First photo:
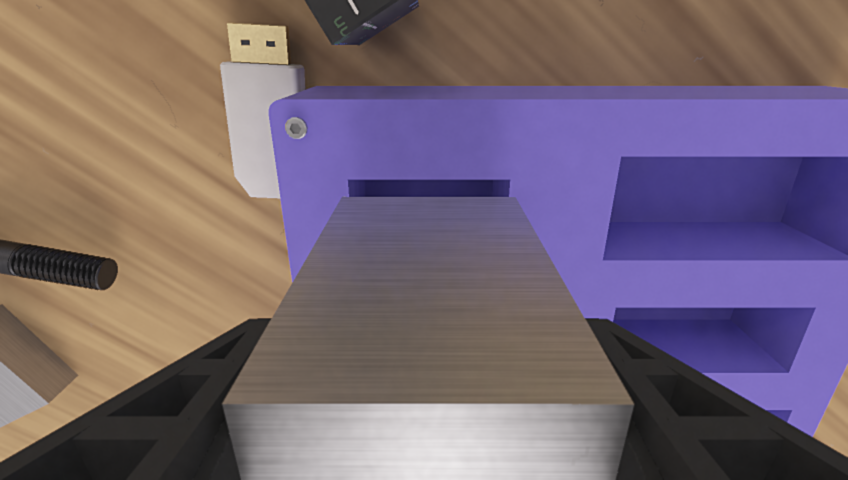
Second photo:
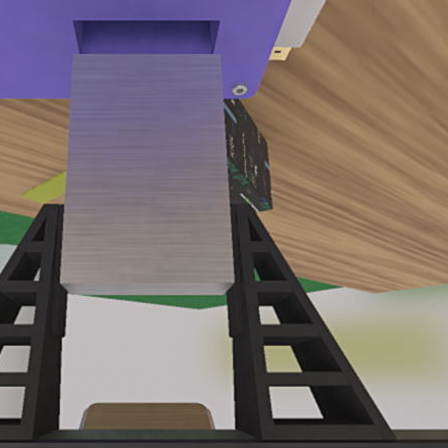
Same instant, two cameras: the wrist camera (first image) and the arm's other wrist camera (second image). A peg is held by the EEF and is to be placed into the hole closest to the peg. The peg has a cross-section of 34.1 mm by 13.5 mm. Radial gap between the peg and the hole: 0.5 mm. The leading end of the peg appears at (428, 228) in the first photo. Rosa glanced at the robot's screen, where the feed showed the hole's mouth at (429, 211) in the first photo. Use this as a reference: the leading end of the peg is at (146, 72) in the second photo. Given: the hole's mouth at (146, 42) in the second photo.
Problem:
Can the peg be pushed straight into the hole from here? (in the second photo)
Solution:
Yes. It's lined up and straight, so slide it straight in.

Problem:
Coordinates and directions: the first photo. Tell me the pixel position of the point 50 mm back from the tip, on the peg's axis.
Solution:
(428, 428)

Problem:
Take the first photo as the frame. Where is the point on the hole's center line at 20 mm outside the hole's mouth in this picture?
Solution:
(429, 249)

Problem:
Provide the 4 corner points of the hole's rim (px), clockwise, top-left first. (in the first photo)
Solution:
(347, 179), (510, 179), (505, 240), (352, 240)

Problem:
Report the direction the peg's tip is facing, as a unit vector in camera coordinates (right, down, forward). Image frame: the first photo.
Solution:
[0.00, -0.40, 0.92]

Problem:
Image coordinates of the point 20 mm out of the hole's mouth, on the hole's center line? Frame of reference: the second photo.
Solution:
(146, 111)

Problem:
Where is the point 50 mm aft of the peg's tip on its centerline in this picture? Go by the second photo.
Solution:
(147, 272)

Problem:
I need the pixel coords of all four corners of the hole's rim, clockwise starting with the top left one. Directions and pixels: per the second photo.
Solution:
(72, 20), (220, 20), (211, 61), (81, 61)

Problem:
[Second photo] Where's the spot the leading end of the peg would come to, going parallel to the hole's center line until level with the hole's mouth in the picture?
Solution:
(146, 41)

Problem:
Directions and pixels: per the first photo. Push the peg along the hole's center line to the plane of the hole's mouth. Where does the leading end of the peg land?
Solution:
(428, 212)

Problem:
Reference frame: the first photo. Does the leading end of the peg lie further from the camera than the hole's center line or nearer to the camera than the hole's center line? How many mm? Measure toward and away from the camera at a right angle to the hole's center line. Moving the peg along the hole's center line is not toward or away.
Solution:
further, 0.3 mm
